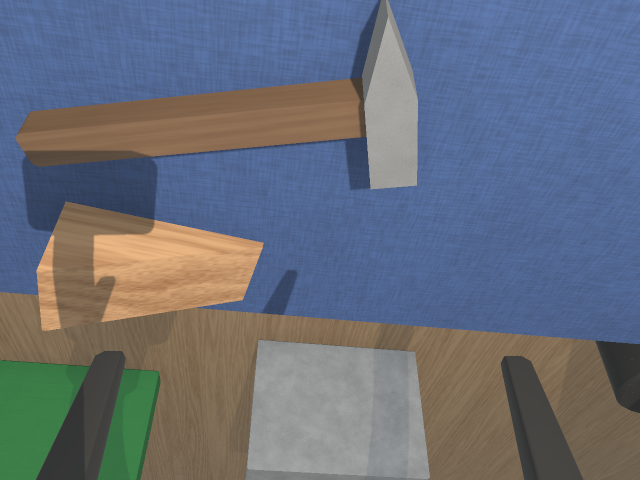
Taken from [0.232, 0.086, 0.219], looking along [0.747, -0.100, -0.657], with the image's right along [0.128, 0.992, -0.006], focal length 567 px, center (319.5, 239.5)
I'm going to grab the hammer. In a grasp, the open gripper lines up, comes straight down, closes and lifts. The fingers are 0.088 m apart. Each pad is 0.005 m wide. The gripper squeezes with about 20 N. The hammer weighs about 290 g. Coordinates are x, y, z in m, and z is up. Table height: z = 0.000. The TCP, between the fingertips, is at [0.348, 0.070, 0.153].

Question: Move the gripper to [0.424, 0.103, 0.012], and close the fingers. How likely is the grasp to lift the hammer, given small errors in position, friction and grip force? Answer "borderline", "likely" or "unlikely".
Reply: unlikely
